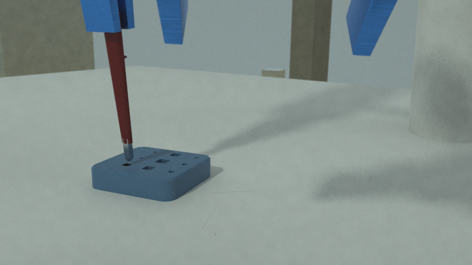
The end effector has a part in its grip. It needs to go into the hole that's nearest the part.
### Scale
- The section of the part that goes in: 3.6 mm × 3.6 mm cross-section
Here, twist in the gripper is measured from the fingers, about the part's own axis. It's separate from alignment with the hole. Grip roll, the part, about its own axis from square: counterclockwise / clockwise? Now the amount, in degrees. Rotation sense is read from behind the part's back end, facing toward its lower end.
Hard to tell from this view: somewhere between 60 deg clockwise and 12 deg counterclockwise. I'd look again from closer, or from another side.

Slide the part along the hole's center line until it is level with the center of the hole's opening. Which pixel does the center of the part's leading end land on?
(129, 164)

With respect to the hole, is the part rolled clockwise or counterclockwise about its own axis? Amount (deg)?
Can't tell exactly from this view: probably between 53 deg clockwise and 19 deg counterclockwise. A closer look or another angle would help.

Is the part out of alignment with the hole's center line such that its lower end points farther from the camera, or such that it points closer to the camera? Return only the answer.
Farther

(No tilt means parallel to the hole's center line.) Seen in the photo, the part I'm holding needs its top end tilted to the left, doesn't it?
No

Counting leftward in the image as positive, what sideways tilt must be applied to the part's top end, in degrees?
-5°

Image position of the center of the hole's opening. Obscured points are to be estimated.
(126, 164)
